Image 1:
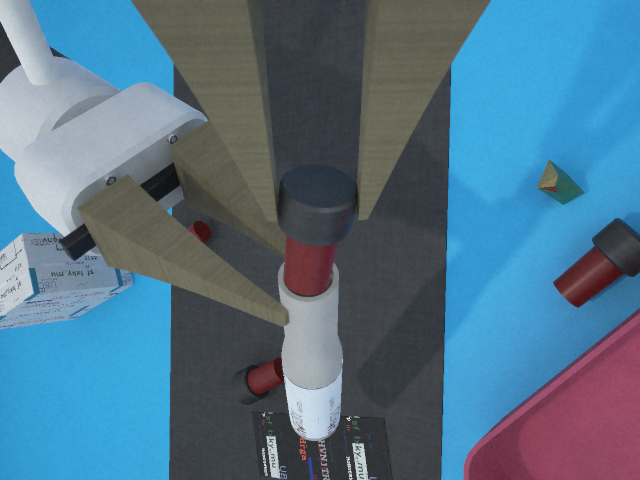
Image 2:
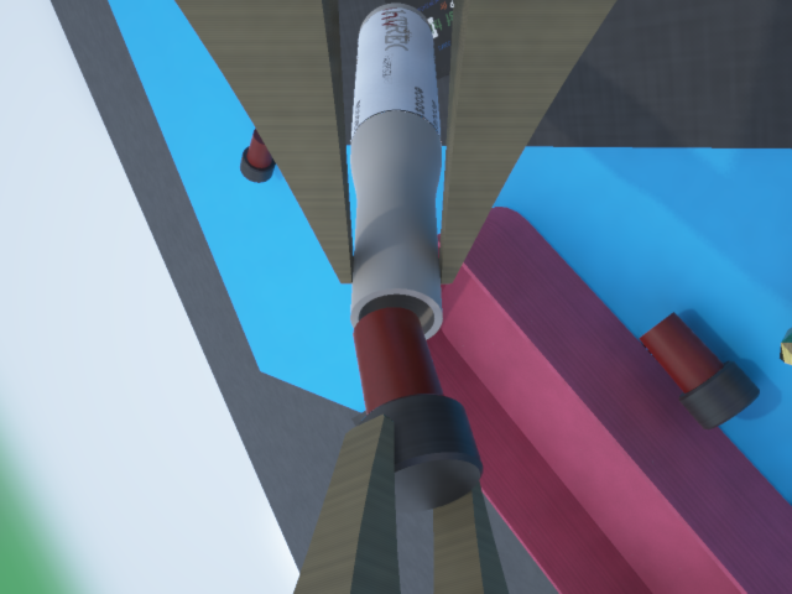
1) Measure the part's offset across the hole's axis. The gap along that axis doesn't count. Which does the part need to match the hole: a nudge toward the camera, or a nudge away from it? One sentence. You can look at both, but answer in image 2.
It needs a nudge toward the camera.
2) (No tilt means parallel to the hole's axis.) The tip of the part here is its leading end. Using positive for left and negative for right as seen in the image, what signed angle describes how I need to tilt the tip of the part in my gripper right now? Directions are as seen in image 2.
-11°
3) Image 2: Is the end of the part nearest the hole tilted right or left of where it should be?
left
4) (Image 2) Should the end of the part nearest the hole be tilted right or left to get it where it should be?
right
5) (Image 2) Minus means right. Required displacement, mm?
-2.4 mm
